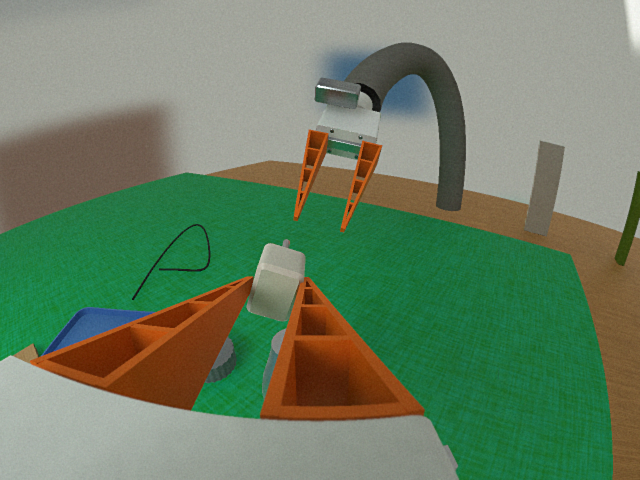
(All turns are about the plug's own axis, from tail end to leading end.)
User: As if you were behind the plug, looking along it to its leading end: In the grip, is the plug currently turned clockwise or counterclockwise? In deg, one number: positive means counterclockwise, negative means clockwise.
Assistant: -19.3
